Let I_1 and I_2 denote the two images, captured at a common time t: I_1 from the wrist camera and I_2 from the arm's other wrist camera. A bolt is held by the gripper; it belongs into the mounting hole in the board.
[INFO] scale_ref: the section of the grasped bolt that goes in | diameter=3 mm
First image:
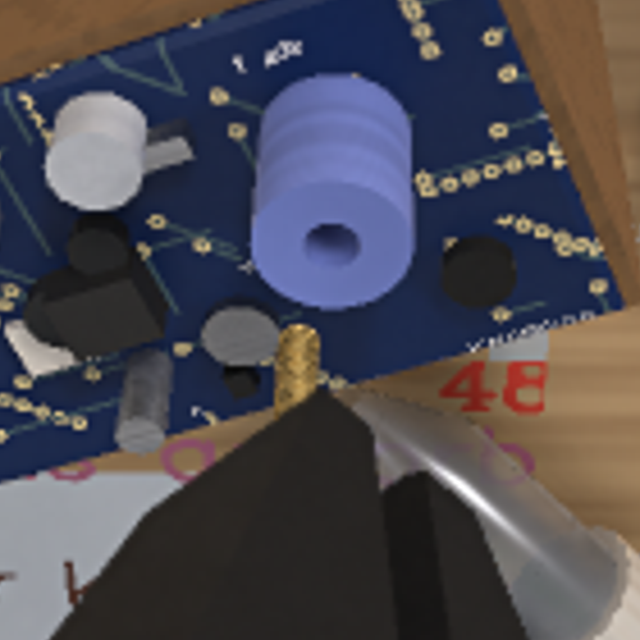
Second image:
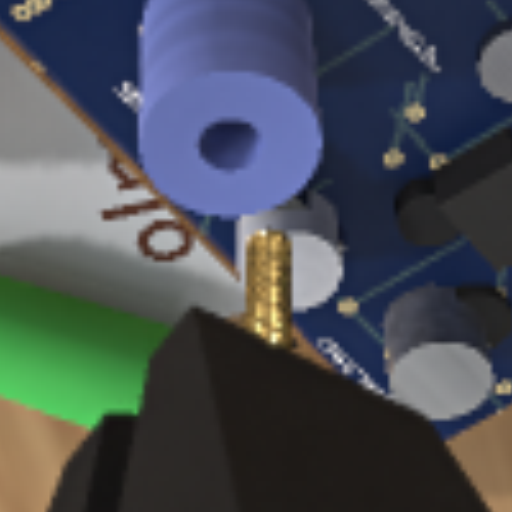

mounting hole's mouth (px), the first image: (331, 245)
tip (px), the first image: (298, 340)
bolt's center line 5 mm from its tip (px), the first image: (296, 387)
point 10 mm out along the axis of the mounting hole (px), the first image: (328, 337)
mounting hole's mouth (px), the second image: (230, 145)
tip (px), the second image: (269, 245)
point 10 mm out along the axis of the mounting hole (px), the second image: (233, 243)
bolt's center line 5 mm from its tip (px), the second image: (268, 298)
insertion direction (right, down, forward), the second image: [-0.04, -0.51, 0.86]
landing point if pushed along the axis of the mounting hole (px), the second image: (265, 164)
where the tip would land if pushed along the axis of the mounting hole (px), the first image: (302, 264)

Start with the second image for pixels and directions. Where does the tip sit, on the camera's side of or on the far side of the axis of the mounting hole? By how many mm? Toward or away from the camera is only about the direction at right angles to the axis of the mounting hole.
far side, 1.7 mm

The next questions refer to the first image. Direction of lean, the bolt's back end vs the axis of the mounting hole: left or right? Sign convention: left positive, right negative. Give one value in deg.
-1

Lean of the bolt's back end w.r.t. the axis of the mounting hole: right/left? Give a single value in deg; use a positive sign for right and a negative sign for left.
1
